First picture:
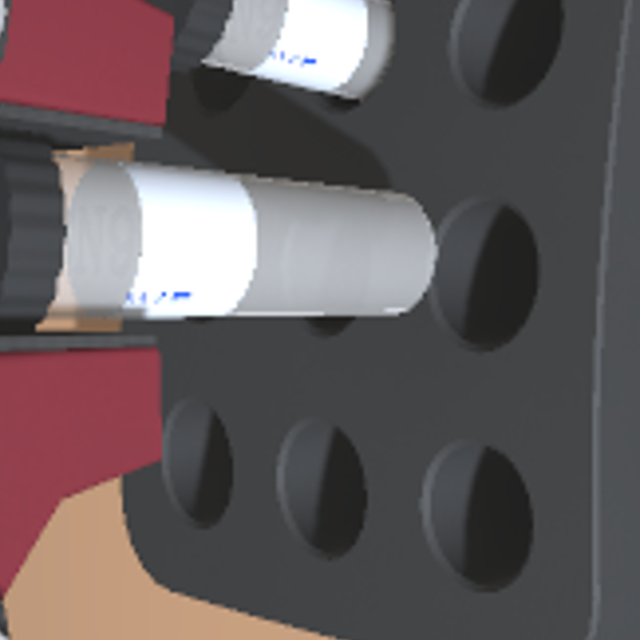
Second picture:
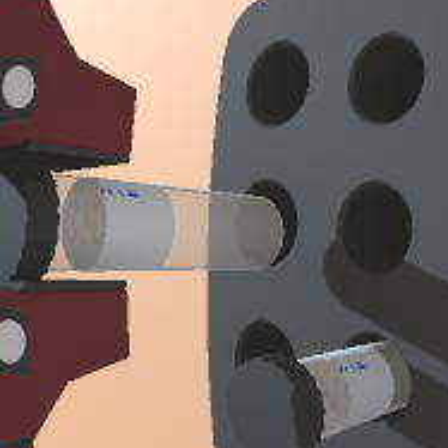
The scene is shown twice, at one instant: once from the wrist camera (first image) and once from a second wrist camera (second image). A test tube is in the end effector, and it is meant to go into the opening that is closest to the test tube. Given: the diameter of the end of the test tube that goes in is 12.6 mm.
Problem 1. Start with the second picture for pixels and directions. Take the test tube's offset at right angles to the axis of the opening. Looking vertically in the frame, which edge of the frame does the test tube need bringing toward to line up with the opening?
The top edge

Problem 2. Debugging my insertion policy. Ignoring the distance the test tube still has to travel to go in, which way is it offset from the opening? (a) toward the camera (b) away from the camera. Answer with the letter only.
a

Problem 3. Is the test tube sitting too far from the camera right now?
No

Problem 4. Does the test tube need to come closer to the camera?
No.
